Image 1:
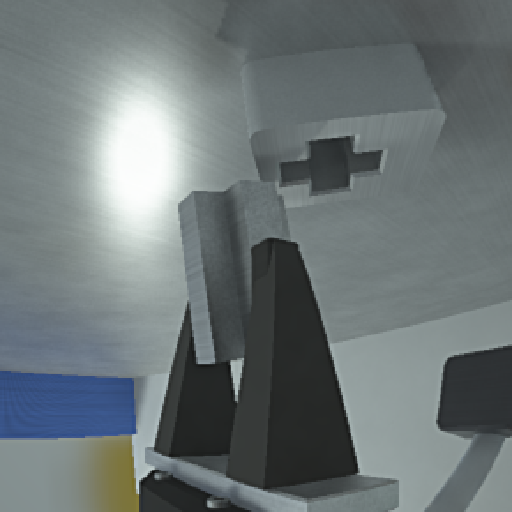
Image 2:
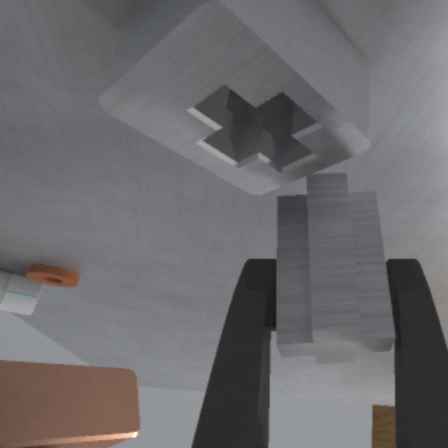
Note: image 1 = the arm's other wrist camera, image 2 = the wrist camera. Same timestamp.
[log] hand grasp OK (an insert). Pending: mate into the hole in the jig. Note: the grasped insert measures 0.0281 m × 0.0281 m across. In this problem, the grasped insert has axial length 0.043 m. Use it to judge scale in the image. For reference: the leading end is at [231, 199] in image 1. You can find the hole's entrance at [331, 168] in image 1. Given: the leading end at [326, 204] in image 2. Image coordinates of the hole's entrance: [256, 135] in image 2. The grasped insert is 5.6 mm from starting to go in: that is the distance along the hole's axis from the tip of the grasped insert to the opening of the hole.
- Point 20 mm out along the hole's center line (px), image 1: [344, 233]
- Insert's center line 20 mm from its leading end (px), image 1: [241, 269]
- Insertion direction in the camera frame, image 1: [-0.08, -0.95, 0.31]
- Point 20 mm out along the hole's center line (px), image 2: [246, 206]
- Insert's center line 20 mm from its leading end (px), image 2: [330, 264]
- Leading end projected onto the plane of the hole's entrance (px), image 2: [327, 188]
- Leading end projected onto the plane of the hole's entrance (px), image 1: [230, 182]
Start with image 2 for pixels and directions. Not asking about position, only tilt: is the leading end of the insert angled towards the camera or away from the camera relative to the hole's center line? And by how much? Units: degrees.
7.9 deg away
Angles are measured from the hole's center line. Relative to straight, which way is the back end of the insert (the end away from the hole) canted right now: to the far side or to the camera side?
Camera side
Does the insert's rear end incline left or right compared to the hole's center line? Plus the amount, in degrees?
5.3 deg right
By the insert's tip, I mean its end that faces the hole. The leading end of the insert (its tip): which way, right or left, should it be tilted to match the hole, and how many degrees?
Right, 5.3°
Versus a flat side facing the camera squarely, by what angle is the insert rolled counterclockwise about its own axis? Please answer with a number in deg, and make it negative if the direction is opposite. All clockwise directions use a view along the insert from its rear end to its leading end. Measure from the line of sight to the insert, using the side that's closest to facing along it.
-1.6
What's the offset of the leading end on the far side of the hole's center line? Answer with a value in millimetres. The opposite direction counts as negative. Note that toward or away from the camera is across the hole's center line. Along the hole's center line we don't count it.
21
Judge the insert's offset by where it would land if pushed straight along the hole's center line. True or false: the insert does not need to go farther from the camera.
True
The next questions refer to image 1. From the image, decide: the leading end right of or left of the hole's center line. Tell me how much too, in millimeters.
29 mm left
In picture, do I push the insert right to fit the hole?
Yes
